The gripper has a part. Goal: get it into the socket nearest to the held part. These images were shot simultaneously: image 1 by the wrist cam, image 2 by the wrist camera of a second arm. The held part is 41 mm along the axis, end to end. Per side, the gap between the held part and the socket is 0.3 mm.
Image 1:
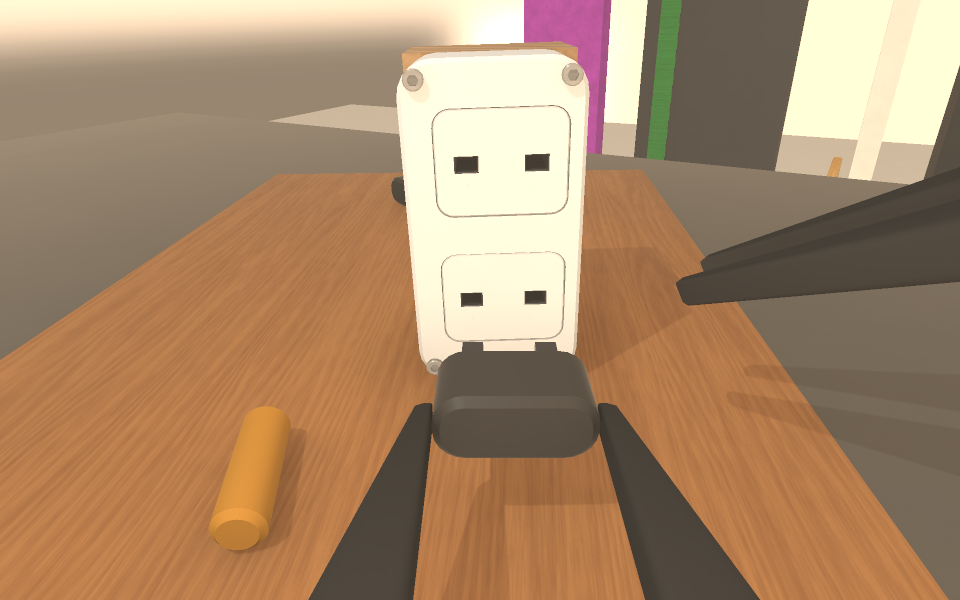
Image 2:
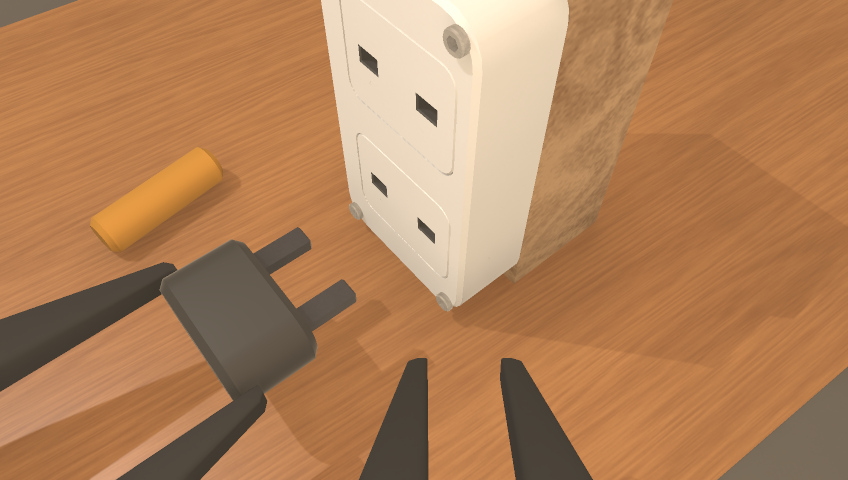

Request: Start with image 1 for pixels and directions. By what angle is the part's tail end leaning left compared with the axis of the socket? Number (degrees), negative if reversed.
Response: 1
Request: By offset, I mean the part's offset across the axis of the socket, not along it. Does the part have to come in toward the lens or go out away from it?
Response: in
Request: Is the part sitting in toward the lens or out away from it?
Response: out
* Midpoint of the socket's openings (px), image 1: [503, 298]
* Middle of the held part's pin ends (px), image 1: [508, 346]
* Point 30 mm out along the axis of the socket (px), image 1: [508, 343]
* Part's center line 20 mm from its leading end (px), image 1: [512, 384]
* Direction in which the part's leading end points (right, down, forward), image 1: [0.00, -0.45, 0.90]
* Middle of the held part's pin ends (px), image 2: [327, 262]
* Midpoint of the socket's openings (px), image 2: [402, 207]
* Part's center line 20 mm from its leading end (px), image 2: [266, 301]
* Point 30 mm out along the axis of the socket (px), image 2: [316, 262]
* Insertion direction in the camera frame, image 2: [0.77, -0.52, 0.37]
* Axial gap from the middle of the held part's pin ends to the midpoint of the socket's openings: 27.0 mm
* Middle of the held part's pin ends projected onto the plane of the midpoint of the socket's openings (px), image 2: [402, 213]
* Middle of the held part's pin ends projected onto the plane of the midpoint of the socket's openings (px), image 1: [504, 306]
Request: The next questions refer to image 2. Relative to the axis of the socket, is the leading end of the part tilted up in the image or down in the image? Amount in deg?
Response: 1 deg down
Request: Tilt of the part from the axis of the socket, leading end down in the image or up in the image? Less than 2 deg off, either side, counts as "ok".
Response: ok
